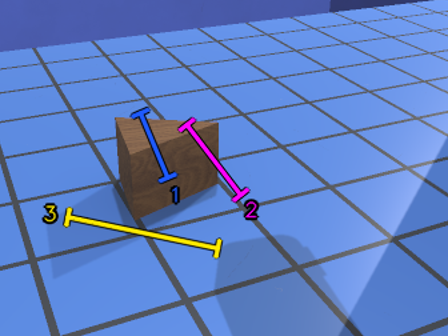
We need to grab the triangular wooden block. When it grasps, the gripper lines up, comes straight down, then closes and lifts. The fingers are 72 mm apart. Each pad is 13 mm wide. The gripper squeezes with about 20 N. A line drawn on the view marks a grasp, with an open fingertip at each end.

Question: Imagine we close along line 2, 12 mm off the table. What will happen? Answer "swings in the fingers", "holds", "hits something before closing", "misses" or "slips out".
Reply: holds
